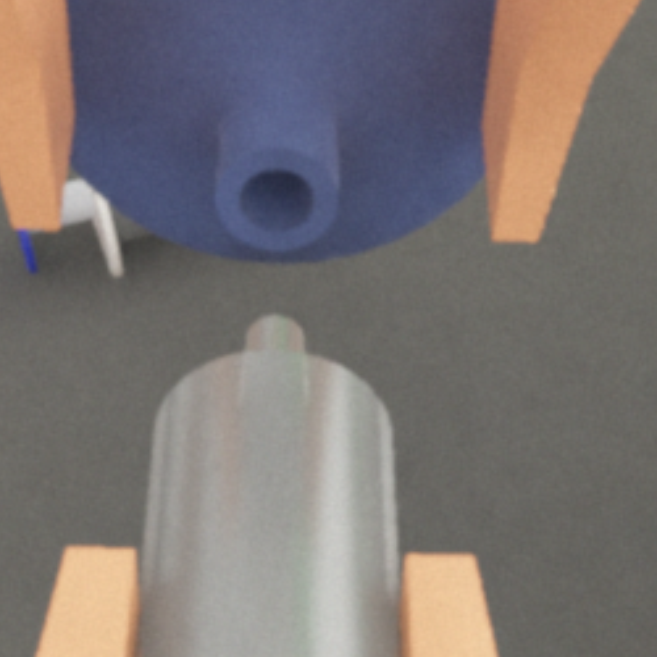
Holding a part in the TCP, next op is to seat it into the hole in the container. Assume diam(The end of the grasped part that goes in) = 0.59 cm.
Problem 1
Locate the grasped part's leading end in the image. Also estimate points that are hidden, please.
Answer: [275, 337]
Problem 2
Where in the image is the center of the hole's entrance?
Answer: [276, 200]
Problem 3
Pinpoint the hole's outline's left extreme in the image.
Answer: [239, 199]
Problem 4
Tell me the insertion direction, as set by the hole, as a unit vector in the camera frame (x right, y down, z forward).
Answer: [0.00, -0.72, 0.70]
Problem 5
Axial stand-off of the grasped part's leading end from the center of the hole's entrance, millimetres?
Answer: 24.4 mm
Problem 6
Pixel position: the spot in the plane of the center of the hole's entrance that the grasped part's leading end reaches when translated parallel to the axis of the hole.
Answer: [278, 171]
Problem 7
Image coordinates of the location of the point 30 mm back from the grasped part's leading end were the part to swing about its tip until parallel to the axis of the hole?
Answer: [269, 605]
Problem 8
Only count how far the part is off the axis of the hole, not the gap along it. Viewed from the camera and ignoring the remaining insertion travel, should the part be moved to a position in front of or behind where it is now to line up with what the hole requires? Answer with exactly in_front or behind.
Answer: behind
